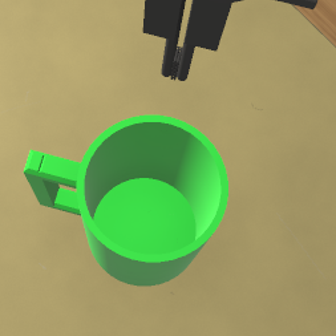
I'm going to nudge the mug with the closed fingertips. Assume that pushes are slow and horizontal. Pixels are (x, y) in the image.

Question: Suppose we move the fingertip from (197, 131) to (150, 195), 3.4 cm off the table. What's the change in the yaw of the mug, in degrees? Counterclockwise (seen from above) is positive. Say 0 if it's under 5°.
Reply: 0
